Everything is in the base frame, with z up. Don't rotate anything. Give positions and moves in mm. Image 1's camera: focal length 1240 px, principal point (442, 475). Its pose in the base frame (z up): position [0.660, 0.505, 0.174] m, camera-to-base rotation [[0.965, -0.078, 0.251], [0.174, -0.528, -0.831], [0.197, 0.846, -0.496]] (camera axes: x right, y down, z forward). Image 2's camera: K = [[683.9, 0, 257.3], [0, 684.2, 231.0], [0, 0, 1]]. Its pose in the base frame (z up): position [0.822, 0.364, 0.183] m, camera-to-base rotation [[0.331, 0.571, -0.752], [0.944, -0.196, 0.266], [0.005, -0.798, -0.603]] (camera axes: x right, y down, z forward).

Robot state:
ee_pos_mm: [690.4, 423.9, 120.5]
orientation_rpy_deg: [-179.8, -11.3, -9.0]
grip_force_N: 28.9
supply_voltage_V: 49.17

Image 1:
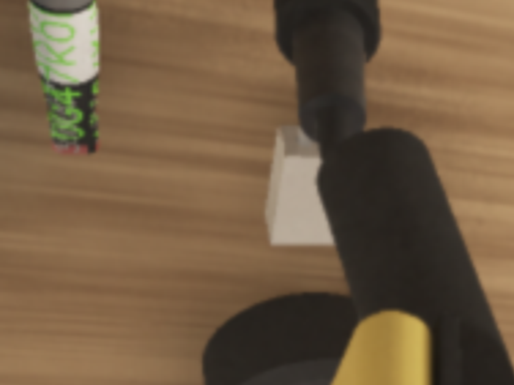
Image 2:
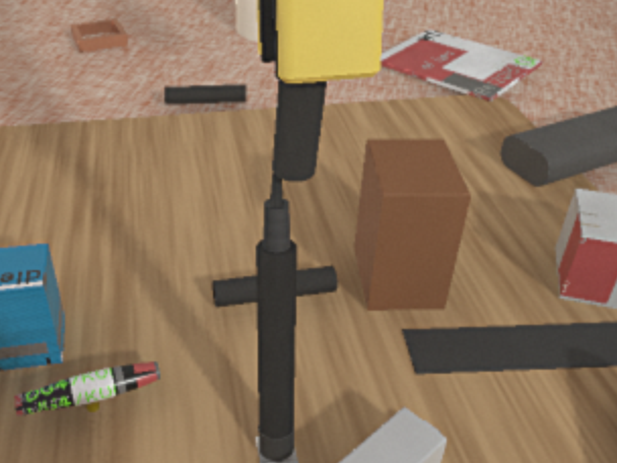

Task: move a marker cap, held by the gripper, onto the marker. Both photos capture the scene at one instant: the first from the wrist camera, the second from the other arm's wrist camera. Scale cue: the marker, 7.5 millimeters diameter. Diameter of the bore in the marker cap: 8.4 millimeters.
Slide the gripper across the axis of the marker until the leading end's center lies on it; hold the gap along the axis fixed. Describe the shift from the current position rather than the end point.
[-3.1, -3.4, -0.3]
